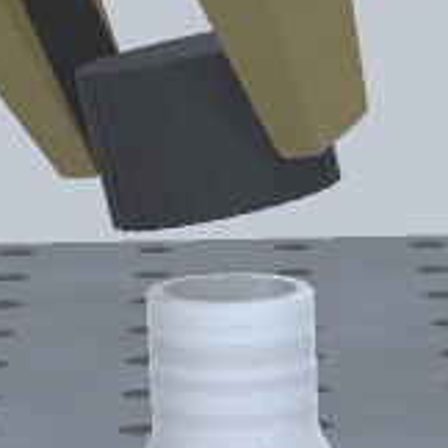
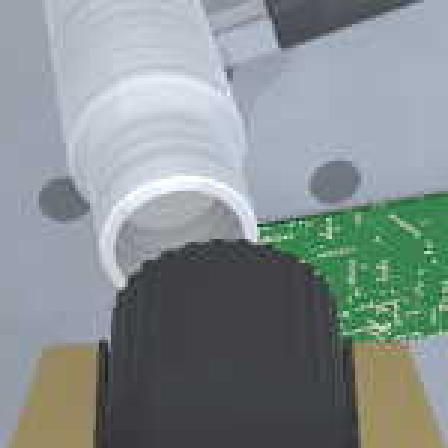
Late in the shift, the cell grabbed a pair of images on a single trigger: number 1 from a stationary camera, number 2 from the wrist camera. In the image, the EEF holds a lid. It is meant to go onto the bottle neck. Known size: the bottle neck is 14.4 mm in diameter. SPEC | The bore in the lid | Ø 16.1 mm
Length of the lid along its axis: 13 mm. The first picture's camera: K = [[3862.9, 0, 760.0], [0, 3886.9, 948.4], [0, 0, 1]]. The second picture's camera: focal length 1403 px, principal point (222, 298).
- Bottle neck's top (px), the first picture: (229, 288)
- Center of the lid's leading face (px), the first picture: (227, 202)
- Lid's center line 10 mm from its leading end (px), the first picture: (199, 83)
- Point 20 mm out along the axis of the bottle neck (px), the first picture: (219, 51)
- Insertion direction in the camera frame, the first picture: [0.00, 0.94, 0.35]
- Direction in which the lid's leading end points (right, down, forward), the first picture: [0.19, 0.92, 0.34]
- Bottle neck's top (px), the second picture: (180, 245)
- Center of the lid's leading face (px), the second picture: (225, 322)
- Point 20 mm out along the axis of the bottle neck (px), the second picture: (216, 394)
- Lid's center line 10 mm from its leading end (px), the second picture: (226, 410)
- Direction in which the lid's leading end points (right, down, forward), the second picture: [-0.01, -0.71, 0.71]
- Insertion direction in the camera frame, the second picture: [-0.17, -0.62, 0.77]
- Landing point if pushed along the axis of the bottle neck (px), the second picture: (210, 267)
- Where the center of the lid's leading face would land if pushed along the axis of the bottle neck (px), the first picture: (231, 296)

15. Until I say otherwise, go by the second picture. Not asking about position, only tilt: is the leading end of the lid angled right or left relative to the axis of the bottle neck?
Right

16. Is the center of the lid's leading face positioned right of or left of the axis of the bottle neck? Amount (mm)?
2.2 mm right

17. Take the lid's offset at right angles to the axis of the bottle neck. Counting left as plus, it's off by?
-2.2 mm

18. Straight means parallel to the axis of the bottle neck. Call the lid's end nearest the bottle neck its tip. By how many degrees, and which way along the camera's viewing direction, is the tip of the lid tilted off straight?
5° toward the camera

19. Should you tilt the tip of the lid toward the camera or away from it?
away

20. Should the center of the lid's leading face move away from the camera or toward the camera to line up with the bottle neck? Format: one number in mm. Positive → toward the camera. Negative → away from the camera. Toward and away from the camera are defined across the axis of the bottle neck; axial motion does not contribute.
+3.2

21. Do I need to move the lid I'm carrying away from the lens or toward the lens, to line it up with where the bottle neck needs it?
I need to move it toward the lens.
